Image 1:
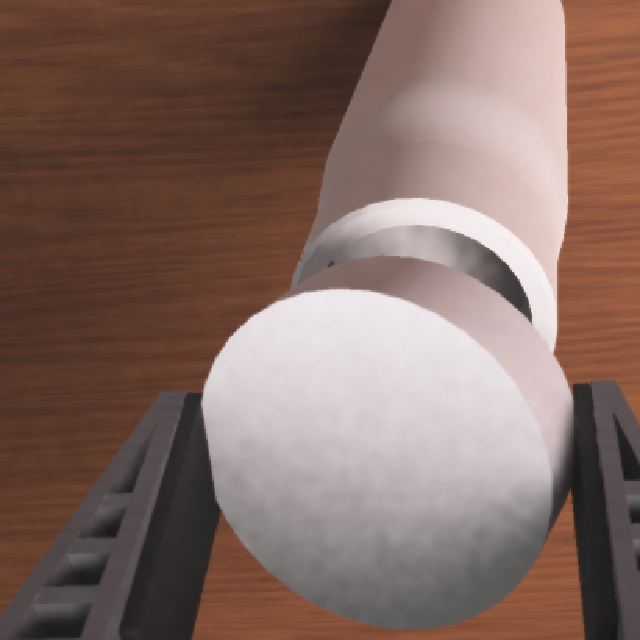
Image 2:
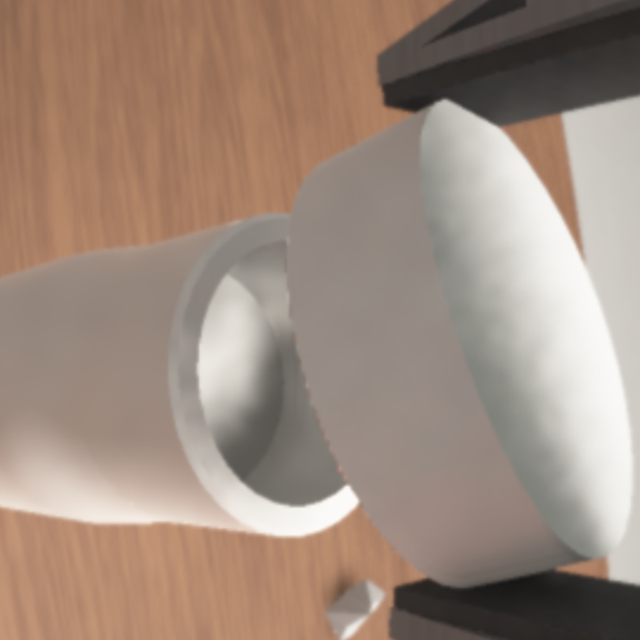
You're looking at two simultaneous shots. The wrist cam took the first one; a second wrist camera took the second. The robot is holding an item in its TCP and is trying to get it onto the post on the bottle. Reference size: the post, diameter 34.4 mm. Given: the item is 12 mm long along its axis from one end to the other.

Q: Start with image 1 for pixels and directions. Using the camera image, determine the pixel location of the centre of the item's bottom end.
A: (409, 424)
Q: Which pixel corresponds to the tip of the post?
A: (422, 326)
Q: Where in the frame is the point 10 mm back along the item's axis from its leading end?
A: (377, 461)
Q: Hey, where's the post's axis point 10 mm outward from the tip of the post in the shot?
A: (414, 369)
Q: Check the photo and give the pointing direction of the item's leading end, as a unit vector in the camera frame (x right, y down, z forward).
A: [0.28, -0.43, 0.86]
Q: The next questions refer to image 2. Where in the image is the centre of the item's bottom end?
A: (424, 364)
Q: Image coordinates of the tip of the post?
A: (302, 373)
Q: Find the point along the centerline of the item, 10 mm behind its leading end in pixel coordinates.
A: (523, 328)
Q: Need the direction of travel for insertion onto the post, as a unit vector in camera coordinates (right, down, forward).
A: [-0.60, 0.07, 0.79]
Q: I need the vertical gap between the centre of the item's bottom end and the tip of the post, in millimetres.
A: 17.9
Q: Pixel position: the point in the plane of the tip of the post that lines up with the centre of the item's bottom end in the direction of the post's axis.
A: (286, 375)
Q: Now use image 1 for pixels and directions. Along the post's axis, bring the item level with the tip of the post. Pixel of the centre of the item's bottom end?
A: (424, 343)
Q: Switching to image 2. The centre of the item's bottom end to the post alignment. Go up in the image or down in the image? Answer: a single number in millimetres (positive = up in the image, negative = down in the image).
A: +0.1
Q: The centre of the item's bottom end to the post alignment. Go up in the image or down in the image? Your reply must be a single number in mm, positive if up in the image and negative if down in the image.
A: +0.1
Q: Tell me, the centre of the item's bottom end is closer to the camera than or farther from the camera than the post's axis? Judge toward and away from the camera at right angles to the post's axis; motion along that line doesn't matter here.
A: closer
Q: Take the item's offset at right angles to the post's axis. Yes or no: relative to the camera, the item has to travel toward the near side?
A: No
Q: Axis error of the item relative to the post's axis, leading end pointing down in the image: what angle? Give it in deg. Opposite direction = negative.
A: +13.9
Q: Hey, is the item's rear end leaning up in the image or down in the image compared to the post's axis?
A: up
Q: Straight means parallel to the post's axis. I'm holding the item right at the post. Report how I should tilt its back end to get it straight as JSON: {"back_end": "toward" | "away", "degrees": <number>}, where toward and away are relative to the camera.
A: {"back_end": "toward", "degrees": 10.9}
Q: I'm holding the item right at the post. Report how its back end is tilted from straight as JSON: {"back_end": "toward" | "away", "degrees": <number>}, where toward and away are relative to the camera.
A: {"back_end": "away", "degrees": 10.9}
